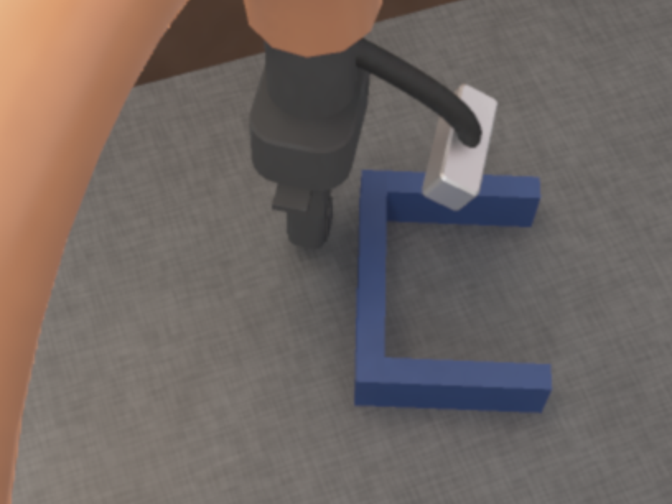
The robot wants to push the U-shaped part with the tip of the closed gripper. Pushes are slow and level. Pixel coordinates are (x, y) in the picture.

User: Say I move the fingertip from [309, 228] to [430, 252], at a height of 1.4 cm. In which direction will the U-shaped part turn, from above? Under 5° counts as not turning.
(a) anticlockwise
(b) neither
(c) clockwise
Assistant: c

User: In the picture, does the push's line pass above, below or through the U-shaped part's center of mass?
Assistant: Above it

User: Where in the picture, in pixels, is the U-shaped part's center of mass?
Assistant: [422, 287]

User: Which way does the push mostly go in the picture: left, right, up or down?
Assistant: right
